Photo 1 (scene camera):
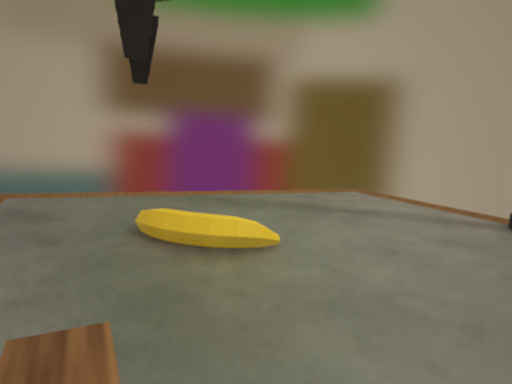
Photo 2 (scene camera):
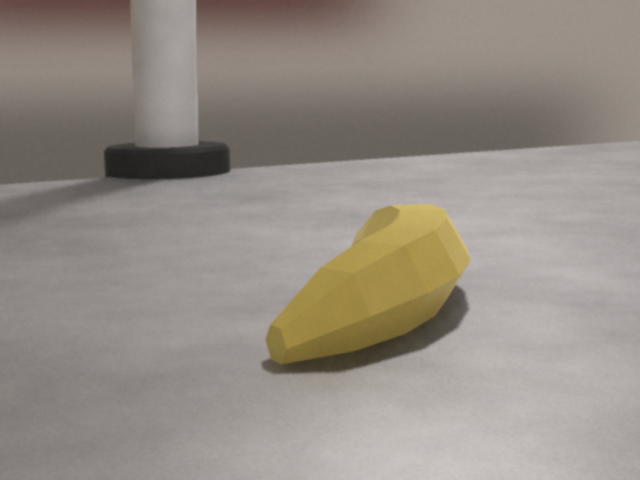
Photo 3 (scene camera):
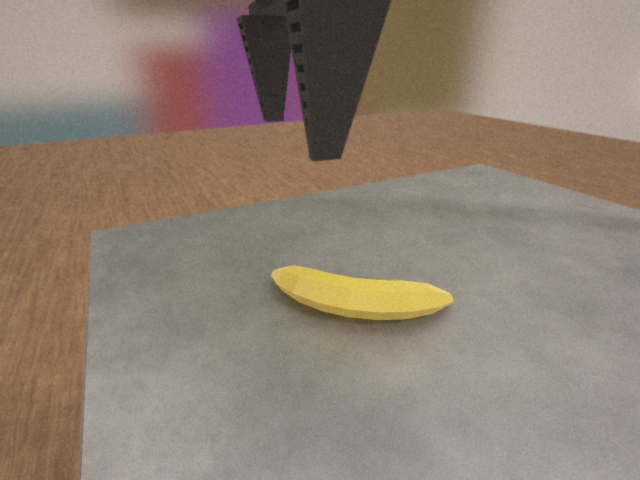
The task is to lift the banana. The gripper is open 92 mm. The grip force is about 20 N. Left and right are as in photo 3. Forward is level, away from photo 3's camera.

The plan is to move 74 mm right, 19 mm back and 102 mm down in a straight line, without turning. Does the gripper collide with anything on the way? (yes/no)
no
